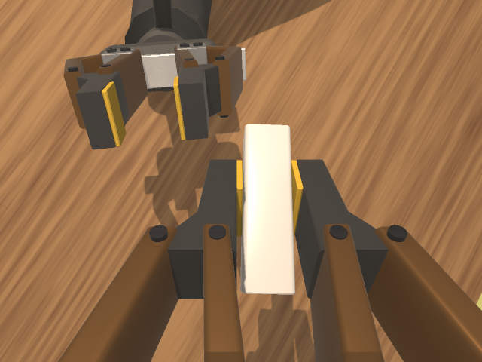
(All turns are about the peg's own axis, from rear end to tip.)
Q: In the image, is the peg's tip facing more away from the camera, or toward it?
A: Away
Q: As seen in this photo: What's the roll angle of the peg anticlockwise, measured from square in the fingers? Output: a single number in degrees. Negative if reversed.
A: -2
